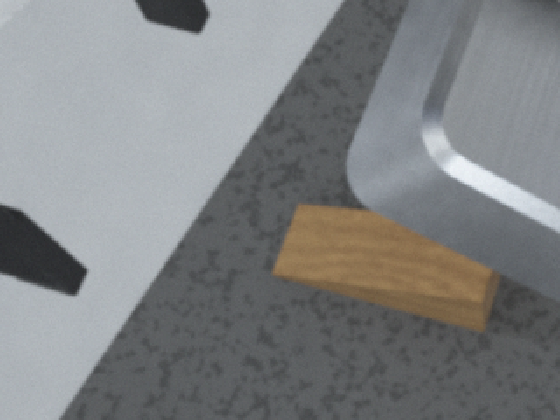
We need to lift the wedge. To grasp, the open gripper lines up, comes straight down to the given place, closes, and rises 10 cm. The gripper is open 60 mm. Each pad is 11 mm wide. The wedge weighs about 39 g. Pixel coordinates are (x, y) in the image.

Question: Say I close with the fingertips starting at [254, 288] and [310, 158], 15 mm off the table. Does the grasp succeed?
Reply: No.
